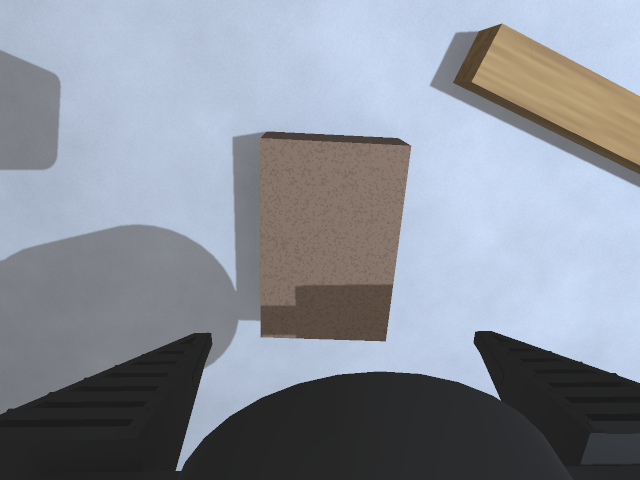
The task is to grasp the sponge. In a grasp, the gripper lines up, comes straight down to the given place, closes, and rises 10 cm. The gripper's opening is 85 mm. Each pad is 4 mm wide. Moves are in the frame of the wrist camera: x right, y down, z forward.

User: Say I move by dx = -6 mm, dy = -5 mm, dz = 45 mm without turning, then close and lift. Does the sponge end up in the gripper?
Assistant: No.

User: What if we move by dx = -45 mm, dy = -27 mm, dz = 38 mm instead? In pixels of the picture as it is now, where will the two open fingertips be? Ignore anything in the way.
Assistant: [129, 252] and [332, 251]

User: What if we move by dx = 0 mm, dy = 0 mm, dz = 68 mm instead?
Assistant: [249, 304] and [421, 303]
